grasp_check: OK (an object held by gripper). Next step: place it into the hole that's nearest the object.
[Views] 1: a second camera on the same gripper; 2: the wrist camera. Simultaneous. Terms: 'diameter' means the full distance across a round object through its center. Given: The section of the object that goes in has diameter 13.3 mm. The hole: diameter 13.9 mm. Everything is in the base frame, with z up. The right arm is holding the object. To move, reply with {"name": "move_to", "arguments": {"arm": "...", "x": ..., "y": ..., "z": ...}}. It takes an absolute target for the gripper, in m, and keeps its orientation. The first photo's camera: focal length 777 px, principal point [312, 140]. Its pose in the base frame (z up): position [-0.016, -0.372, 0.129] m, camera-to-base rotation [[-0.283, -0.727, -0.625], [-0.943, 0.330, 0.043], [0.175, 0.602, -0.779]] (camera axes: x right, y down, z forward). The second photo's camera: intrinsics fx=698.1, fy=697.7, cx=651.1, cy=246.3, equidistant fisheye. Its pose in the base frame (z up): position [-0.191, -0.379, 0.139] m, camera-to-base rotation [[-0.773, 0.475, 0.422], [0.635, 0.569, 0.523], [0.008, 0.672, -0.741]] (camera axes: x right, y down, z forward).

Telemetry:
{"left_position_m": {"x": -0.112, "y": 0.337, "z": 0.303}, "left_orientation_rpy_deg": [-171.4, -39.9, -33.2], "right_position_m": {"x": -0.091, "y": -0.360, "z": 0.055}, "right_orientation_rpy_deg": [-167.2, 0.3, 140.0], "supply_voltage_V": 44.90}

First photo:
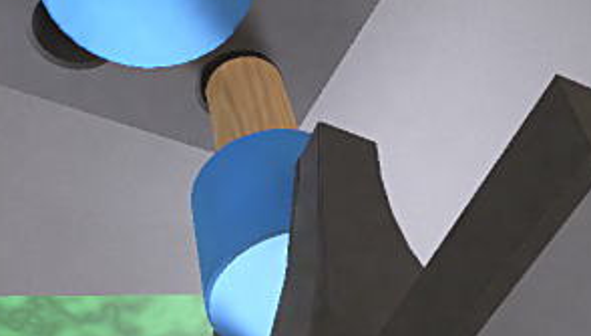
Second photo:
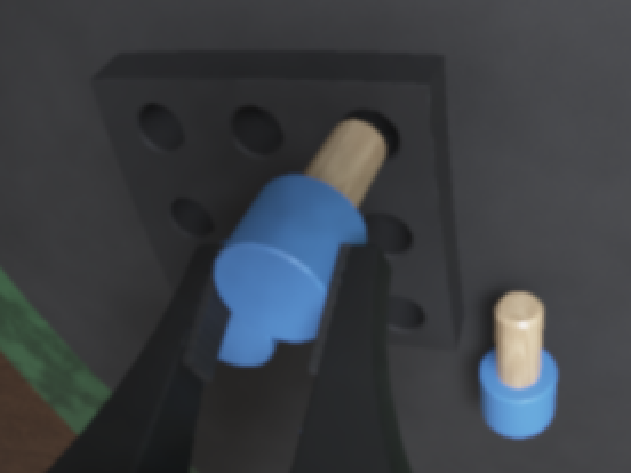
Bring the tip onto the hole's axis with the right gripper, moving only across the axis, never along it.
{"name": "move_to", "arguments": {"arm": "right", "x": -0.092, "y": -0.359, "z": 0.055}}

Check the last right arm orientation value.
[-167.2, 0.3, 140.0]
